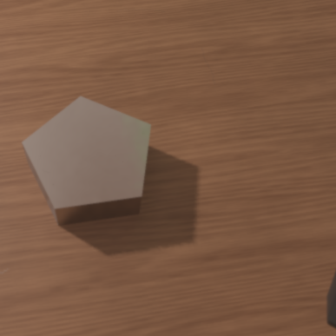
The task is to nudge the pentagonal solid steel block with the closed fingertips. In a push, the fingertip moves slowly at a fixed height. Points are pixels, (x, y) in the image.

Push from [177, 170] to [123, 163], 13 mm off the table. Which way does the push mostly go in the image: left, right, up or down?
left

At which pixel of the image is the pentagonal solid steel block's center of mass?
[90, 161]

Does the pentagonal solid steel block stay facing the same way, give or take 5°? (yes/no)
yes
